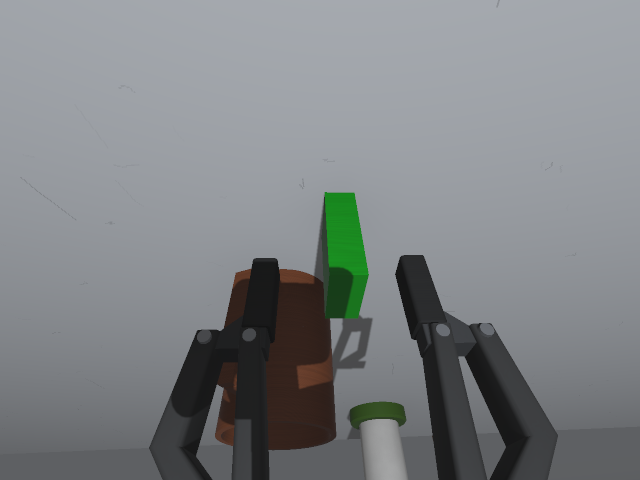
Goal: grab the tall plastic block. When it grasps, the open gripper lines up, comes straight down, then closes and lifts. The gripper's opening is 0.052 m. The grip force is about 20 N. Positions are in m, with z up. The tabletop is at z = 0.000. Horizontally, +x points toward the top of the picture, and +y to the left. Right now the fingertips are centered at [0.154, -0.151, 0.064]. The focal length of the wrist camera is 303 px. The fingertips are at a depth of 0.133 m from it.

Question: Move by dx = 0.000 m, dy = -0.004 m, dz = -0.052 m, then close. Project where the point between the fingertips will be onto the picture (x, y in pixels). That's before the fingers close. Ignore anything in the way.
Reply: [339, 194]

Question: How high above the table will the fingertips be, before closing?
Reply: 0.012 m

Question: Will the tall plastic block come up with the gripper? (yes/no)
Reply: no
